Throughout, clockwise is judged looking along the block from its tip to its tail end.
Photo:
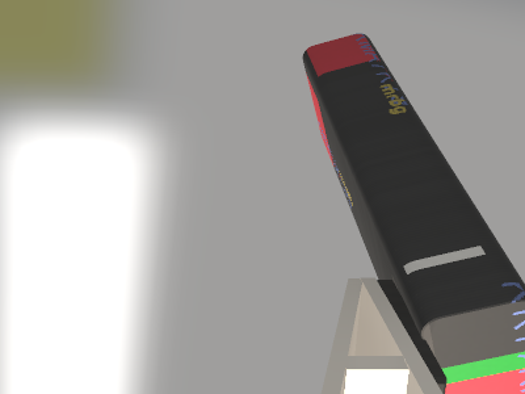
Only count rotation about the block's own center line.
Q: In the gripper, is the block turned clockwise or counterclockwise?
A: Clockwise
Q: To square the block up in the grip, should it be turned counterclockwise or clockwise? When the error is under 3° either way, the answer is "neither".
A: Counterclockwise
